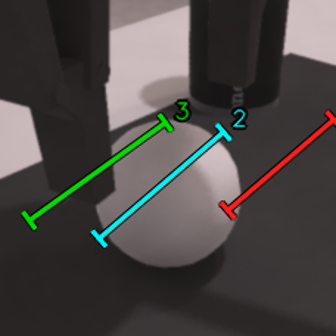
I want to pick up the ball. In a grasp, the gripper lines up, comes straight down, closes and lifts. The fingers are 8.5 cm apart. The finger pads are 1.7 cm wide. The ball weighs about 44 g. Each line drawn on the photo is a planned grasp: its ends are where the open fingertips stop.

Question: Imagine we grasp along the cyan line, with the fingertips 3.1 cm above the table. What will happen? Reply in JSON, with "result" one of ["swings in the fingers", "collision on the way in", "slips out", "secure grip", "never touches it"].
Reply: {"result": "secure grip"}
